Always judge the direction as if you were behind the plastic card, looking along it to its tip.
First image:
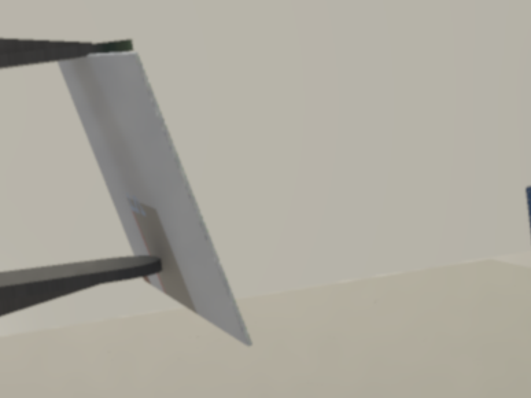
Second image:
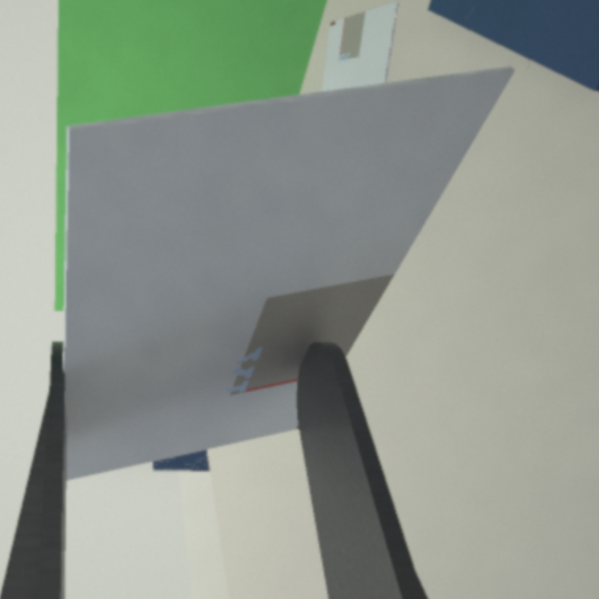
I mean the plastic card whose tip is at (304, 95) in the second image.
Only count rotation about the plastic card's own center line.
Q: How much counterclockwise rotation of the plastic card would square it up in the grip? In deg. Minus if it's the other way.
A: 14
